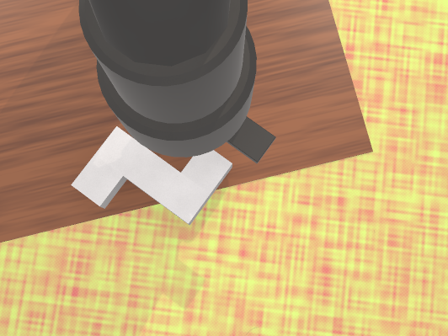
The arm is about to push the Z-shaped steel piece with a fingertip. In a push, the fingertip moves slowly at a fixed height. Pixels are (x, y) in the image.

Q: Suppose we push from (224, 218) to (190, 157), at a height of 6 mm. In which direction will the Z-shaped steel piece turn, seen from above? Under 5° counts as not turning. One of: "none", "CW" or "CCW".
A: CCW
